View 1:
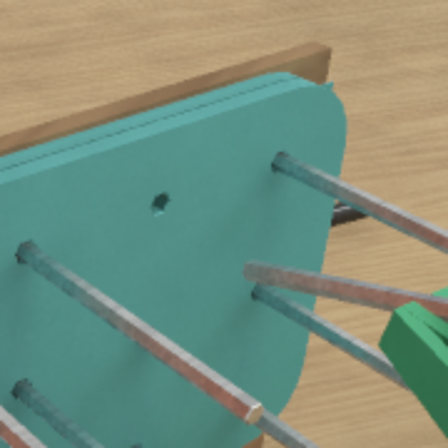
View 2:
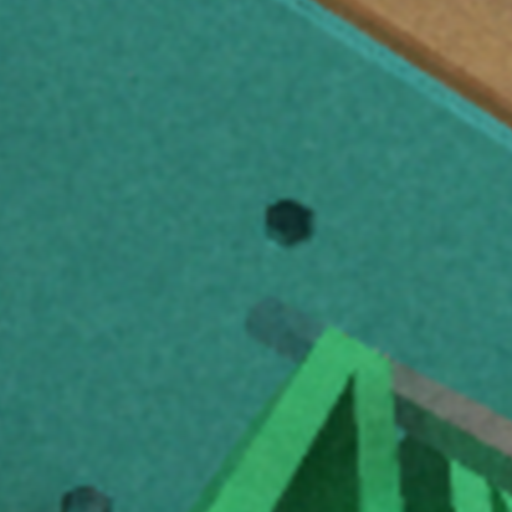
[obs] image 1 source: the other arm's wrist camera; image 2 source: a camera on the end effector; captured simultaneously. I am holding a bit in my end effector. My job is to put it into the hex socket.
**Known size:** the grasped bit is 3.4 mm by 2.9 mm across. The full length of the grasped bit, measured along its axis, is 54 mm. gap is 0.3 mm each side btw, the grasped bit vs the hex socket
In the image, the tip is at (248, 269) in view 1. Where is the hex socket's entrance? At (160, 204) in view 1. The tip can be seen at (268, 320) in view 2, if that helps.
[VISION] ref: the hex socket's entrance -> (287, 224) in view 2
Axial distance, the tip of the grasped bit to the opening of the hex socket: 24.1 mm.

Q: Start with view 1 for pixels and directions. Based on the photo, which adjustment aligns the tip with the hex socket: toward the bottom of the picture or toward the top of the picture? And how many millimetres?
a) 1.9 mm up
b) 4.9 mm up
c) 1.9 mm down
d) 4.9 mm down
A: a
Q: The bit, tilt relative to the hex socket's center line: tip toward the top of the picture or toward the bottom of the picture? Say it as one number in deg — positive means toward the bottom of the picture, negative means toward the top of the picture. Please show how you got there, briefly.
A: Tip at (248, 269)
30 mm back along its center line: (416, 304)
If it were straight, that would be at (410, 365)
The difference has a component of 55.3 px toward the top of the picture
At about 7.56 px/mm, that's 55.3 / 7.56 = 7.3 mm
Its back end leans asin(7.3 / 30) = 14° that way, so its tip points toward the bottom of the picture
Answer: 14
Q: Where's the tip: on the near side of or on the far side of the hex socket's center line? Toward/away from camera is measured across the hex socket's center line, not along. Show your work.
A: View 1: tip at (248, 269), hex socket at (160, 204)
View 2: tip at (268, 320), hex socket at (287, 224)
Let g be the gap along the axis, d the offset away from view 1's camera, and s the offset downward in view 1
s ≈ 1.9 mm
In view 1 it looks 16.8 mm out along the axis: 0.78 g + 0.63 d = 16.8
In view 2 it looks 5.9 mm out along the axis: 0.35 g + 0.93 d + 0.13 s = 5.9
Solving: g = 23.9 mm, d = -2.9 mm
Answer: near side
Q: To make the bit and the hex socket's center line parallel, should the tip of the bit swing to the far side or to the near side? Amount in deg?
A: near side, 11 deg
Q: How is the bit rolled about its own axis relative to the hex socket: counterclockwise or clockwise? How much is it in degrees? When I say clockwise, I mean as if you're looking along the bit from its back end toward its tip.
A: Unclear from this view: probably between 24 deg clockwise and 4 deg counterclockwise. I'd look again from closer, or from another side.
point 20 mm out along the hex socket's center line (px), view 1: (245, 253)
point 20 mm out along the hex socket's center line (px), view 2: (306, 327)
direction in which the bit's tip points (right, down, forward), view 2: [-0.29, -0.12, 0.95]
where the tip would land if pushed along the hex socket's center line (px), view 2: (249, 196)
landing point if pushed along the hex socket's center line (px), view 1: (144, 208)
